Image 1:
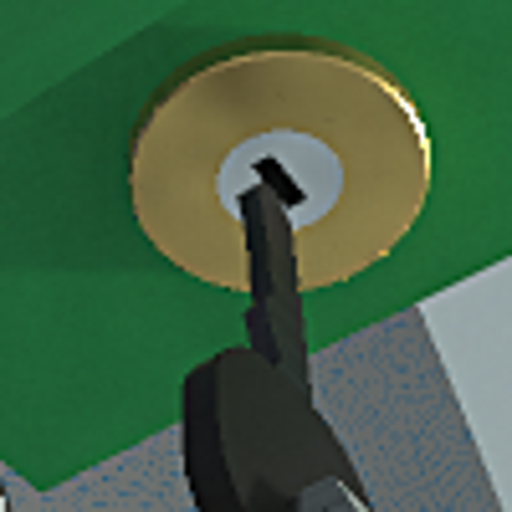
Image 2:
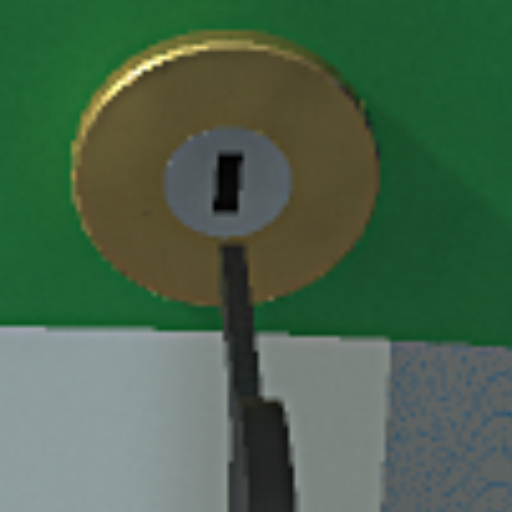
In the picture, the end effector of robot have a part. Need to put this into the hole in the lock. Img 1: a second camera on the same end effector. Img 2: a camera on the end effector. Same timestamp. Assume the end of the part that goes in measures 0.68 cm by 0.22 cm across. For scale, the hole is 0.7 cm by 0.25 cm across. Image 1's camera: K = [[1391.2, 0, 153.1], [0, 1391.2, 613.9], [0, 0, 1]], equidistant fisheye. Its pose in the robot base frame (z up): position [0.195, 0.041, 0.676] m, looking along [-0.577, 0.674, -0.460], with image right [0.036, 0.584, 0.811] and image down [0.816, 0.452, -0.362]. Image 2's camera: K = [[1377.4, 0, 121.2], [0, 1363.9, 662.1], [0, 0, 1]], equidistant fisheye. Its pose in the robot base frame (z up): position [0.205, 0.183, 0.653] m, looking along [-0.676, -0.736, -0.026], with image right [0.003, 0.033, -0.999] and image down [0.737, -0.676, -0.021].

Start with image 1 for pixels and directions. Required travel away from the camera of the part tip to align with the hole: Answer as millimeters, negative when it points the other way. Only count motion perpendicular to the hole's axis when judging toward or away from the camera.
4

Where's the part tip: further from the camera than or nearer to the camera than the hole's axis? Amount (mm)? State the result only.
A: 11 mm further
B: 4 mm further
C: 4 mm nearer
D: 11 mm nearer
C

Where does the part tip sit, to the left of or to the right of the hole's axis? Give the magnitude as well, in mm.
2 mm left

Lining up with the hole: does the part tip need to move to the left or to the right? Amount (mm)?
2 mm right

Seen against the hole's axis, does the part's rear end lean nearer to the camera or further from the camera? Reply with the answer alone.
nearer

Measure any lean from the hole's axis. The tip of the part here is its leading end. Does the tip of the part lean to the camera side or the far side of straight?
It leans to the far side, by 3°.

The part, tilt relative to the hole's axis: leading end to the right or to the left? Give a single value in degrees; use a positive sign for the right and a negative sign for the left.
1
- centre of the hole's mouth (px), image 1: (280, 182)
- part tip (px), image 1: (260, 192)
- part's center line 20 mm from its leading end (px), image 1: (272, 322)
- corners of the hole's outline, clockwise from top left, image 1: (251, 165), (271, 153), (308, 198), (288, 209)
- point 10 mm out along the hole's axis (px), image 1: (289, 242)
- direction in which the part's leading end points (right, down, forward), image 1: [0.00, -0.78, 0.62]
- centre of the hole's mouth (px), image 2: (227, 183)
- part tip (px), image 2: (229, 255)
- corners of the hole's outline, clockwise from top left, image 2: (218, 152), (243, 153), (237, 213), (212, 212)
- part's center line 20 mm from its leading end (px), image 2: (242, 384)
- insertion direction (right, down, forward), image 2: [0.00, -0.75, 0.66]
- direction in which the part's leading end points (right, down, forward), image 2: [0.00, -0.78, 0.62]
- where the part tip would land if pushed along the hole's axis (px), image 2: (225, 221)
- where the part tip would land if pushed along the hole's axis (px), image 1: (254, 153)
